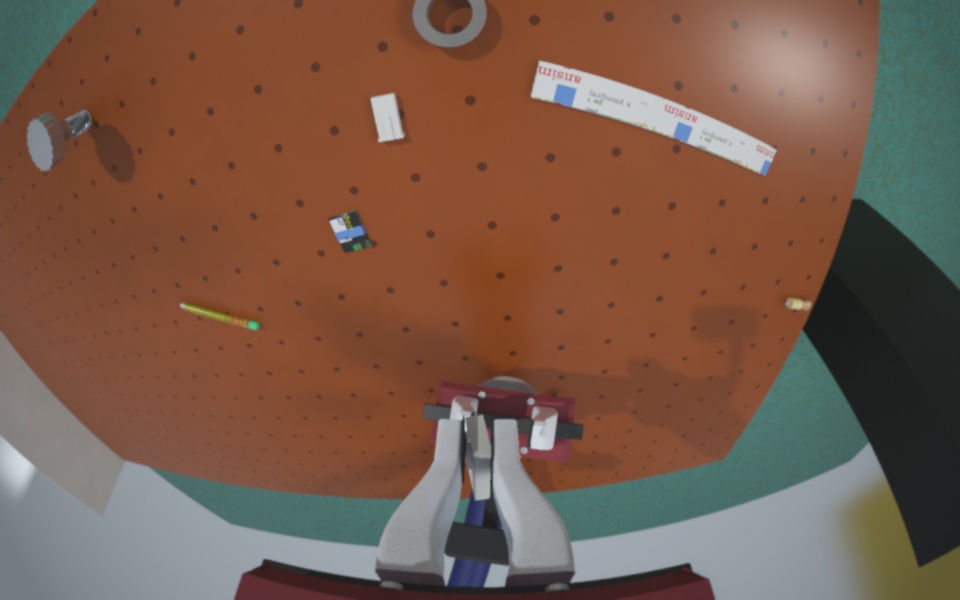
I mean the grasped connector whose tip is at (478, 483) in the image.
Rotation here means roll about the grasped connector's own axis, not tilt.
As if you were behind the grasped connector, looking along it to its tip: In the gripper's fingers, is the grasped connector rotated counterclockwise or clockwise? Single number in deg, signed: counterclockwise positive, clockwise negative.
+11
